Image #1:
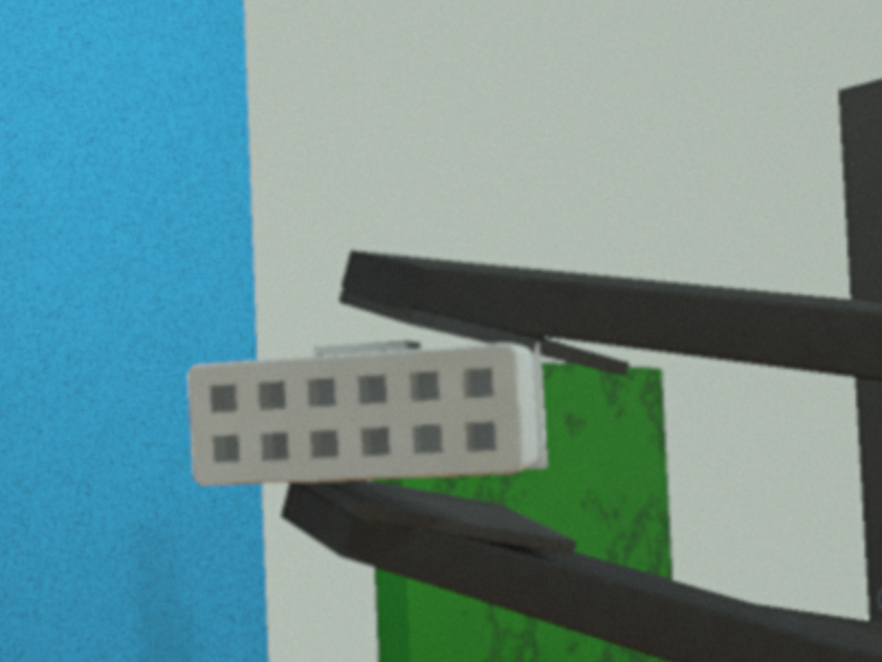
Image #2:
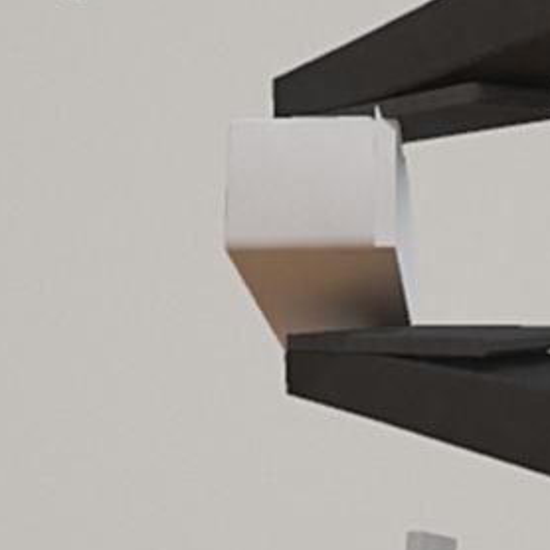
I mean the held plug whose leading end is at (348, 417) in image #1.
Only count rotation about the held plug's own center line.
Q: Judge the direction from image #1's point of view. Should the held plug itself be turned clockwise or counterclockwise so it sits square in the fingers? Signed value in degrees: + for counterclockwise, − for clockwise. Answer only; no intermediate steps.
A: -19

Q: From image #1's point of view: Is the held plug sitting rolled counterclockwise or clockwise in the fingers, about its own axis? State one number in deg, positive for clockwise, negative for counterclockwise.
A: -19
